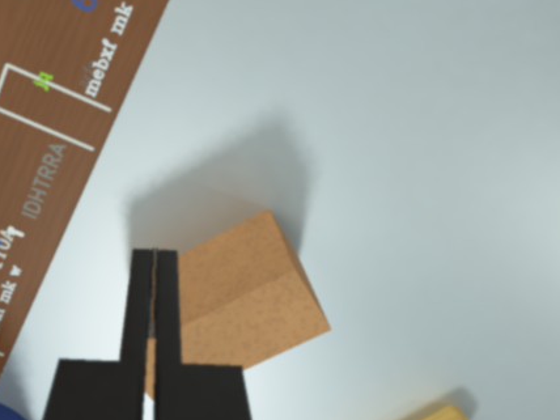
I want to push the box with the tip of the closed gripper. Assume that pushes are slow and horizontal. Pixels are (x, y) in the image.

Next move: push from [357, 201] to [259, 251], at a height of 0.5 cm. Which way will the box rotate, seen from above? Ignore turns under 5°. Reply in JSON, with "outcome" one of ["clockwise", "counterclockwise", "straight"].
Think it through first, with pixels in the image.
In the image, it goes mostly left.
The center of mass is at [217, 303]. Projected to the push's height, it's at [213, 275].
The push's line passes through the center of mass.
Pushing left, through the center of mass, slides it with almost no turn.
Answer: {"outcome": "straight"}
